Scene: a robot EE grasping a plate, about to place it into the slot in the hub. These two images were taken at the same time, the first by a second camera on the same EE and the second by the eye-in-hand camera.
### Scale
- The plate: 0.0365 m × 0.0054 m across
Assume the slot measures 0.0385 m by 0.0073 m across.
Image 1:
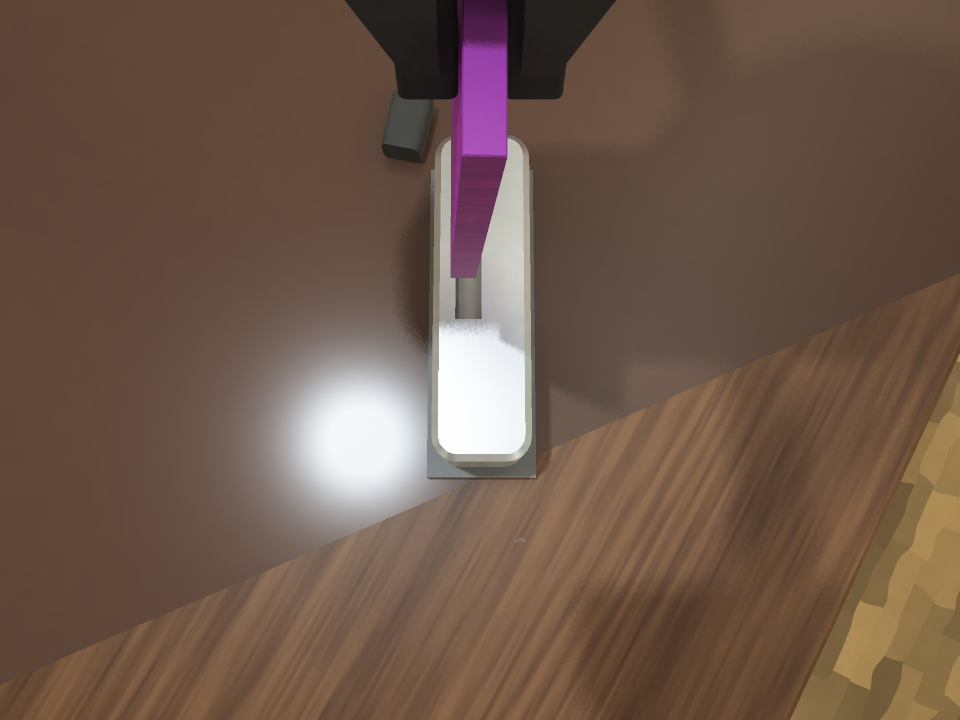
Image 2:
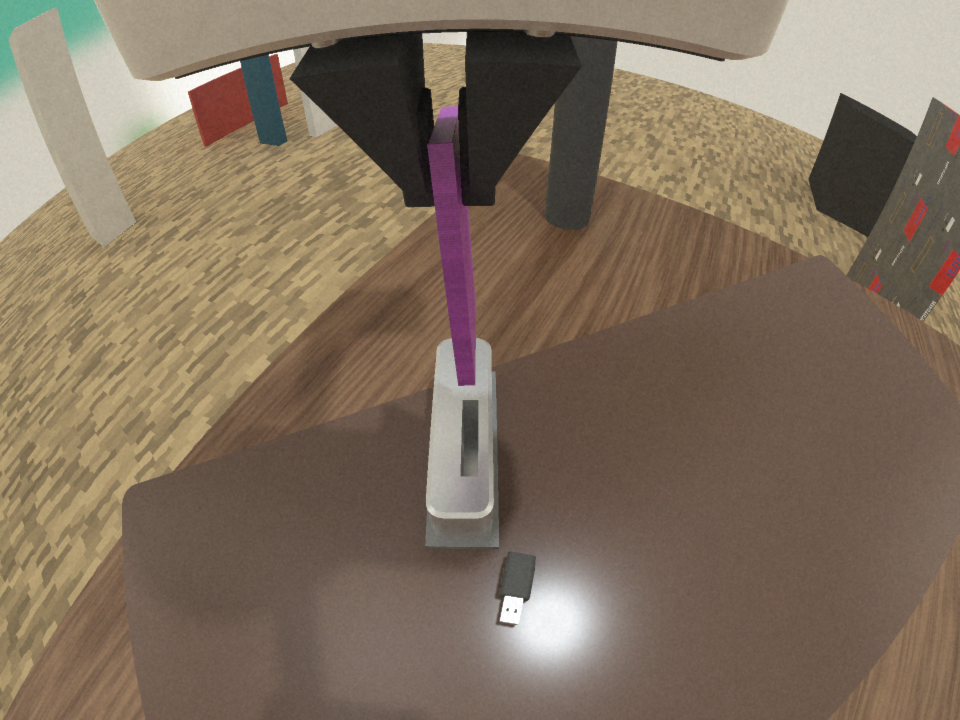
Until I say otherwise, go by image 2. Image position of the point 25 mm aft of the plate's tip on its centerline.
[462, 286]
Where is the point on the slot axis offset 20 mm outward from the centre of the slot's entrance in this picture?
[468, 411]
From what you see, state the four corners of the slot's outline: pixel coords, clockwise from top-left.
[462, 399], [478, 399], [478, 476], [460, 476]
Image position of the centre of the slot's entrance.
[469, 436]
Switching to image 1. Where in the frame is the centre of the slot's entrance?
[468, 253]
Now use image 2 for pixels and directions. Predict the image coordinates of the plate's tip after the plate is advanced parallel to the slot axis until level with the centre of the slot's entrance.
[470, 427]
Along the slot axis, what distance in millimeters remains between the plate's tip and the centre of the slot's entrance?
55 mm
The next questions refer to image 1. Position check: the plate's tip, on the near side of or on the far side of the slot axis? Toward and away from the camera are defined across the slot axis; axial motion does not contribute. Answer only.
near side
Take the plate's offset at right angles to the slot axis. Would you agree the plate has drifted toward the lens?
Yes
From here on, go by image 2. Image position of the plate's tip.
[468, 345]
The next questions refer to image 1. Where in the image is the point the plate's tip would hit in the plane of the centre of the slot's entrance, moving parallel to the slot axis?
[467, 268]
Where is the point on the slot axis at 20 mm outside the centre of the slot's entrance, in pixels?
[467, 229]
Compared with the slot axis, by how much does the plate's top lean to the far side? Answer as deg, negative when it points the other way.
-6
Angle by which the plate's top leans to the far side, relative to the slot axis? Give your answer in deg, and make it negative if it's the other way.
-6
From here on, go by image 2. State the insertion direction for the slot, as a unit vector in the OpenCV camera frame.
[0.00, 0.63, 0.78]
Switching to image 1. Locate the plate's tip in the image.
[463, 194]
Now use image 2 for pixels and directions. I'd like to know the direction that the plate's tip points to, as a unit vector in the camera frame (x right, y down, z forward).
[0.06, 0.70, 0.71]
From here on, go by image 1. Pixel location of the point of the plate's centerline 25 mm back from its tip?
[467, 154]
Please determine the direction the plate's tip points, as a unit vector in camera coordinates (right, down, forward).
[-0.06, 0.08, 0.99]
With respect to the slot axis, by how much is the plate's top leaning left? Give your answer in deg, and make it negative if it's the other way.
-3
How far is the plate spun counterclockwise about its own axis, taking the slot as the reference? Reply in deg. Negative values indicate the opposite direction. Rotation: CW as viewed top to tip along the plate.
0
